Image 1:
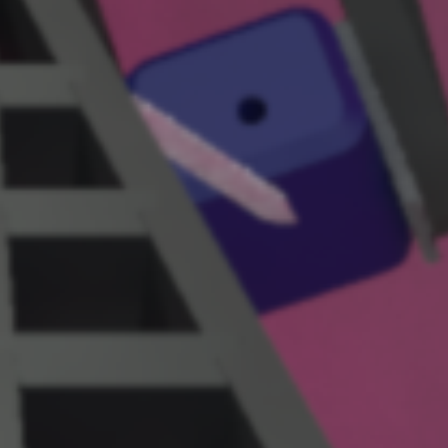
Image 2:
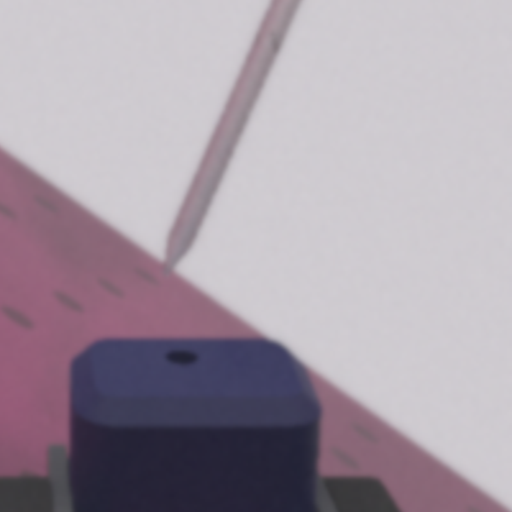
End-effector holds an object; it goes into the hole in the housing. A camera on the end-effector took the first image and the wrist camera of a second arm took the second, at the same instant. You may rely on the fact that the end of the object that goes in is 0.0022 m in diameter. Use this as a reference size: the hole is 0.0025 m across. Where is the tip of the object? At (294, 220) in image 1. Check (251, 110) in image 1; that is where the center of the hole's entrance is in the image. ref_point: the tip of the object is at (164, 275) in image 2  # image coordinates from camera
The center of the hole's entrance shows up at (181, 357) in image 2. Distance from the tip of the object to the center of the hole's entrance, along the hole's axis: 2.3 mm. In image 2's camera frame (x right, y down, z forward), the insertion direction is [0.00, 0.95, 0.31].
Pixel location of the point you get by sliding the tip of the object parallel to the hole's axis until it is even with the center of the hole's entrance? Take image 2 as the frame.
(163, 301)

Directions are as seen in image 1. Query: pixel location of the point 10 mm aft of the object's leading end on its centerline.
(222, 173)

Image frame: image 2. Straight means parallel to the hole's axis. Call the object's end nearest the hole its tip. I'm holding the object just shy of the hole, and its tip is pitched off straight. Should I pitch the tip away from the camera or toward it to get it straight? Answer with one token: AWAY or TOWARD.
TOWARD

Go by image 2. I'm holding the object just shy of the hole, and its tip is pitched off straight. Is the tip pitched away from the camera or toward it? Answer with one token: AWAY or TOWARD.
AWAY

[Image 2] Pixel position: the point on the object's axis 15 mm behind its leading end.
(236, 113)

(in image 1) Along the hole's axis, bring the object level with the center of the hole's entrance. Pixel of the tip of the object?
(299, 232)

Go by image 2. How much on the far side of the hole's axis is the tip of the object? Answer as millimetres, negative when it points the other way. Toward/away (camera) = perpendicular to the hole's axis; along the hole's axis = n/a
10.5

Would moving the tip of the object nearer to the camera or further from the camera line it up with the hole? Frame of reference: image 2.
Nearer

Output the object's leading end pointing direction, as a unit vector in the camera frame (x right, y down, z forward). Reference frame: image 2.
[-0.33, 0.86, 0.38]

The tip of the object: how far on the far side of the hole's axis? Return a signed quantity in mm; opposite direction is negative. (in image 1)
-10.6

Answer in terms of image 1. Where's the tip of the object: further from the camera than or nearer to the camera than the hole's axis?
Nearer
